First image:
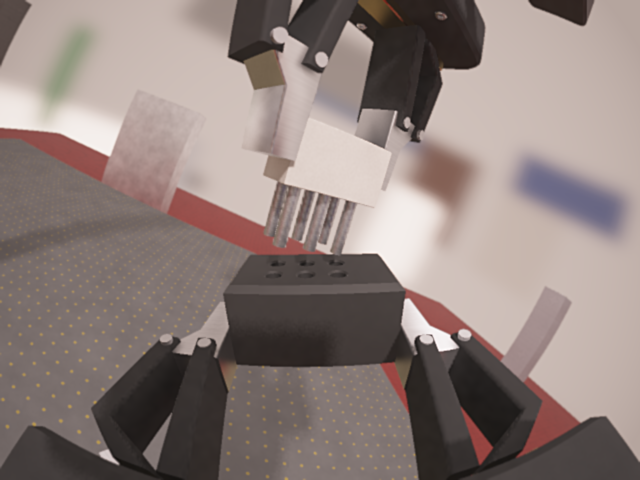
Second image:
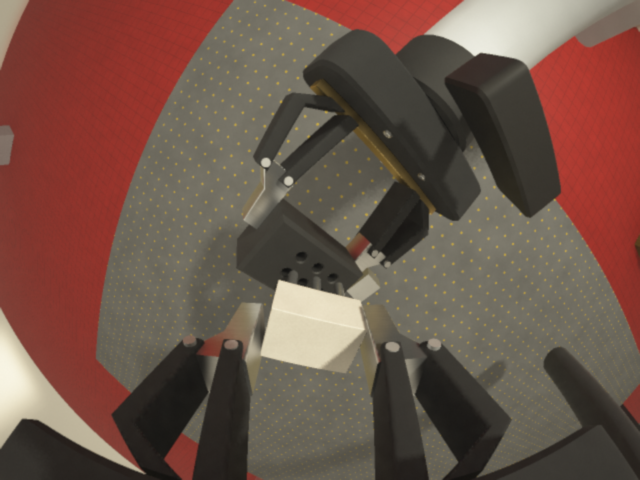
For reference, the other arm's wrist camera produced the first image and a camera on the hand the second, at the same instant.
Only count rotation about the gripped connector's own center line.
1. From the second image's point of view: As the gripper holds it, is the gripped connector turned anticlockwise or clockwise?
Clockwise
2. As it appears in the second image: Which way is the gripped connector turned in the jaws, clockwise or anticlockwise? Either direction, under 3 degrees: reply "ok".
Clockwise
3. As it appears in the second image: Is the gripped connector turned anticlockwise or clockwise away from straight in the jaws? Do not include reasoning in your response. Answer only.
Clockwise
